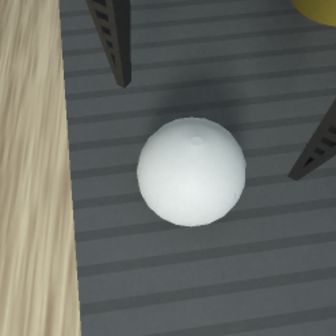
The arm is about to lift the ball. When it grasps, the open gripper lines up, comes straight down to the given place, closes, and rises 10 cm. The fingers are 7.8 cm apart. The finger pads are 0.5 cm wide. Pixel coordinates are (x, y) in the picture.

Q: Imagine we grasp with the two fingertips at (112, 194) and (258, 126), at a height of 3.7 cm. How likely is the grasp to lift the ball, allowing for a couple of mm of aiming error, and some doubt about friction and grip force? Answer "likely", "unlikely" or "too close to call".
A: too close to call
